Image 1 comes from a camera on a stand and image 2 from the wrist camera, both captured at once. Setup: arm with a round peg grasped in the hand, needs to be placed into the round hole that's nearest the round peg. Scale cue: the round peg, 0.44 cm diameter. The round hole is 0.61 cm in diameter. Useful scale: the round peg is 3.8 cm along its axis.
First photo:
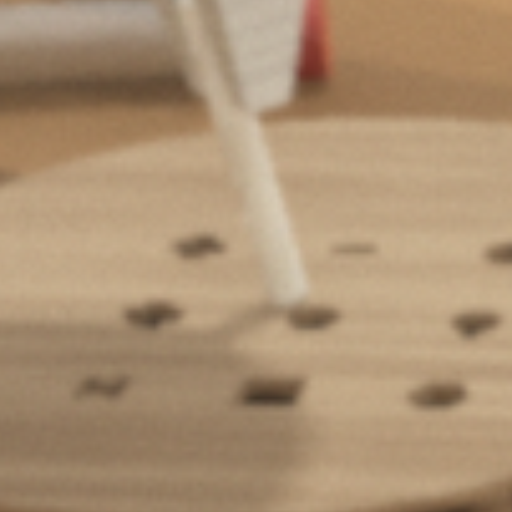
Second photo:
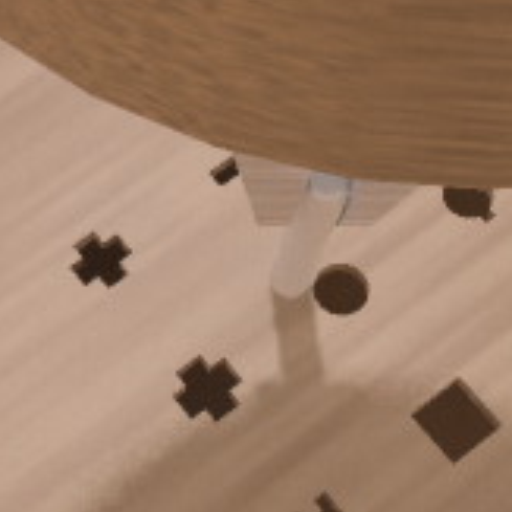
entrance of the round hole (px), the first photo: [313, 318]
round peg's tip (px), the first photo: [289, 298]
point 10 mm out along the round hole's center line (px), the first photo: [302, 234]
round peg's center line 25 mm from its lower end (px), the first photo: [229, 102]
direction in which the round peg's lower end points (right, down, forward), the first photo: [0.14, 0.77, 0.62]
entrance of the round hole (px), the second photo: [341, 289]
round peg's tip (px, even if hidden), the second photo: [289, 279]
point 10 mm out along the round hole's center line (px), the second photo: [351, 251]
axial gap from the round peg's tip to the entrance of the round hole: 0 mm
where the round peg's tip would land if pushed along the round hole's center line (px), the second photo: [289, 280]
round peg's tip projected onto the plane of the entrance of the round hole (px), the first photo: [290, 301]
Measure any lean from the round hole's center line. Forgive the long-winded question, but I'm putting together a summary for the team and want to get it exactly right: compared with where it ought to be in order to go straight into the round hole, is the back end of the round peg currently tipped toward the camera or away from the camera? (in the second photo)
Toward
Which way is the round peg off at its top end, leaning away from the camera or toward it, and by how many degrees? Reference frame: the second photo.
Toward the camera, 10°
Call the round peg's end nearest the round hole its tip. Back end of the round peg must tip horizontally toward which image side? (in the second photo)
Left
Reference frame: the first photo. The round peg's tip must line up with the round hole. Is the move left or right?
right
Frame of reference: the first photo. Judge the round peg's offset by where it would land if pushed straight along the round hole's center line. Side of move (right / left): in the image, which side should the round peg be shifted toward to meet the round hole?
Right
